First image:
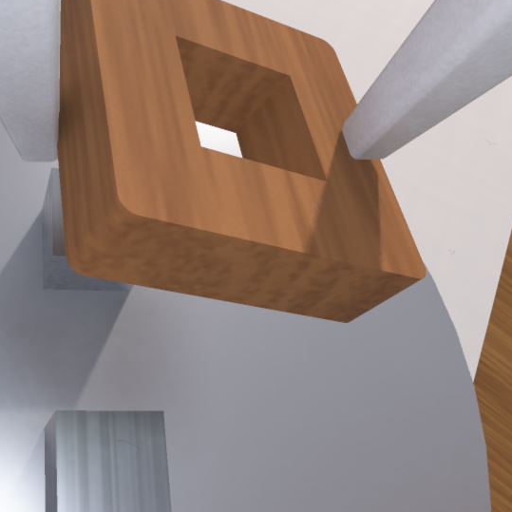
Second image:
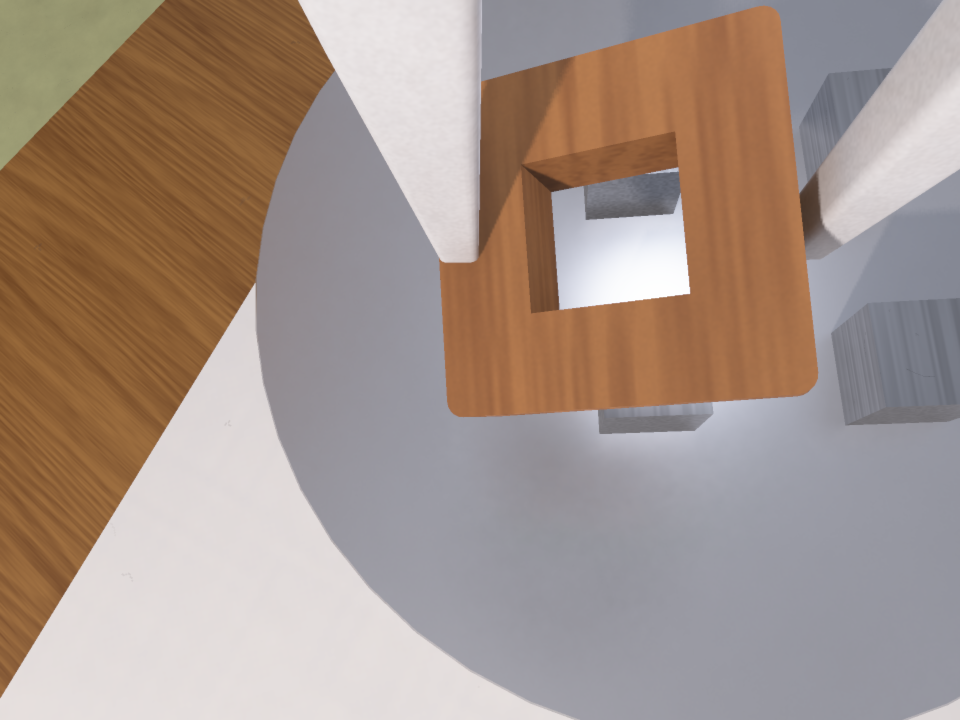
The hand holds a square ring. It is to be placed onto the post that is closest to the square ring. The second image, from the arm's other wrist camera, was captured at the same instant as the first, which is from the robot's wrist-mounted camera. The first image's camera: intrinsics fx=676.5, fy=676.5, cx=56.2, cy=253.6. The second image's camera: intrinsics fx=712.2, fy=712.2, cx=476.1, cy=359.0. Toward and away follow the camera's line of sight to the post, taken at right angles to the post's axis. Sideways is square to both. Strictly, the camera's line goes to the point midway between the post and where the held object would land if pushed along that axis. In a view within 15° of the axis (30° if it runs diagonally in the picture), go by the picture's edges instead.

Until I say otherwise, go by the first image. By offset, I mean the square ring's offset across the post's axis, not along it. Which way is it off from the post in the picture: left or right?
Right

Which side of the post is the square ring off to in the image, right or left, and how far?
Right, 13.4 mm

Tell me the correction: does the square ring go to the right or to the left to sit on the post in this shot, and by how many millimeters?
To the left, 13.4 millimeters

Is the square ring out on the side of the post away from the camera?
No

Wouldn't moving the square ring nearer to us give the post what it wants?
No

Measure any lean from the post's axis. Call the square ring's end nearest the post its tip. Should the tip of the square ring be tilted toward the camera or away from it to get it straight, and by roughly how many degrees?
Away from the camera, 17°

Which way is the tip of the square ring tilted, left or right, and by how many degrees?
Left, 11 degrees
